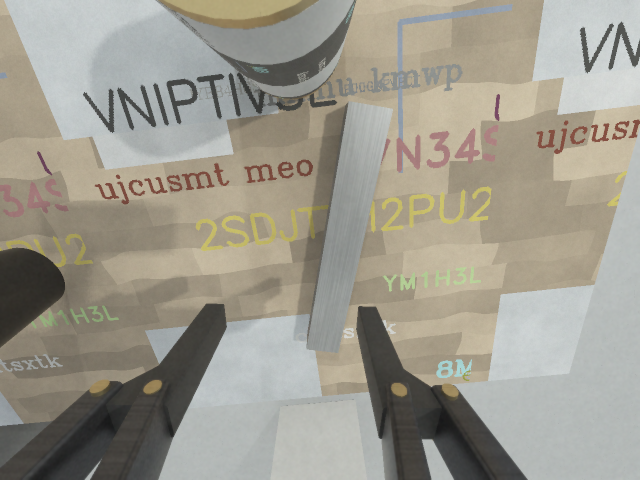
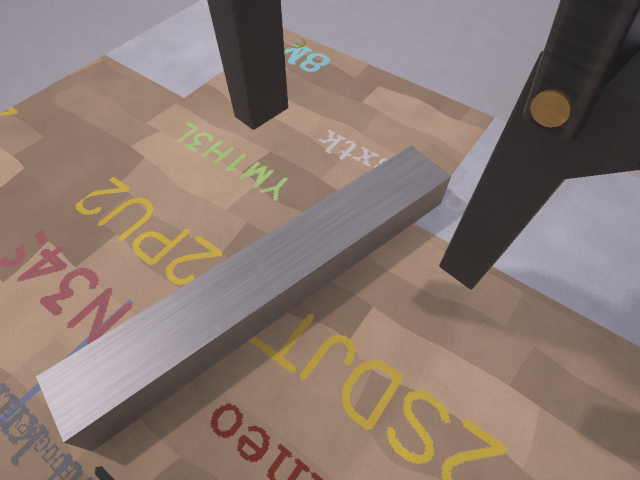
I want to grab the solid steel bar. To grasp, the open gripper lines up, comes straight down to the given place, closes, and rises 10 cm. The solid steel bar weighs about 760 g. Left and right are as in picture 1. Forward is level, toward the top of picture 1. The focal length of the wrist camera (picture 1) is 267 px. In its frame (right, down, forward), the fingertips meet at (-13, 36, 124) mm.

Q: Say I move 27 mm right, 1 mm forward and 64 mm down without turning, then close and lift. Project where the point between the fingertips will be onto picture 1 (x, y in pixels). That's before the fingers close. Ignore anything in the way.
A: (339, 258)

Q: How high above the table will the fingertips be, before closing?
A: 24 mm

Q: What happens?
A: The fingers miss it, and close on air.

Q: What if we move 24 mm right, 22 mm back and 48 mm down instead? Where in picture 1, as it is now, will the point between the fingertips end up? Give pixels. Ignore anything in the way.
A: (336, 299)

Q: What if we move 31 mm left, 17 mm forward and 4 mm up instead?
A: (216, 289)
